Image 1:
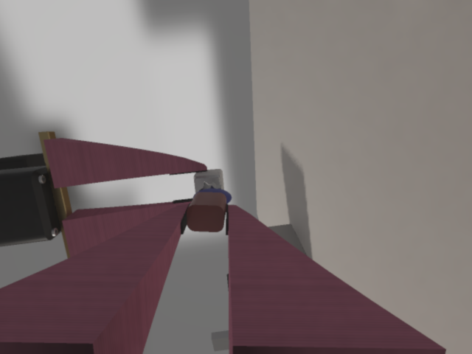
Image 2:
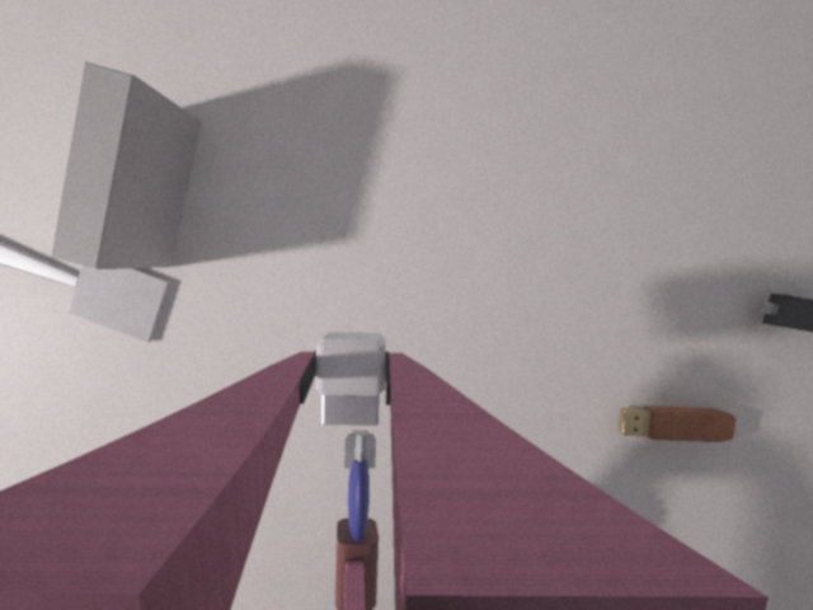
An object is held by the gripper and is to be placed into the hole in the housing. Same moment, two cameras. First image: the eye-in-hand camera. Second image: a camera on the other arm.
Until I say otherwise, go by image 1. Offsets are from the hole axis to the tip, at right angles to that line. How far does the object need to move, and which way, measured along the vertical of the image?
2.9 mm toward the bottom
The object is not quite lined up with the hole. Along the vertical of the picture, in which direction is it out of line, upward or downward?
Upward
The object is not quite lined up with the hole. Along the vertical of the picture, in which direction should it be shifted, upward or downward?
Downward
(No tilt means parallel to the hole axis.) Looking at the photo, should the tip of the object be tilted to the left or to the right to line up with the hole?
To the left.
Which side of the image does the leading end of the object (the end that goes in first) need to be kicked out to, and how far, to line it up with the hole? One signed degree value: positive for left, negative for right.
3°
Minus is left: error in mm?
5.2 mm
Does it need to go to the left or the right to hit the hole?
left
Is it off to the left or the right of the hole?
right
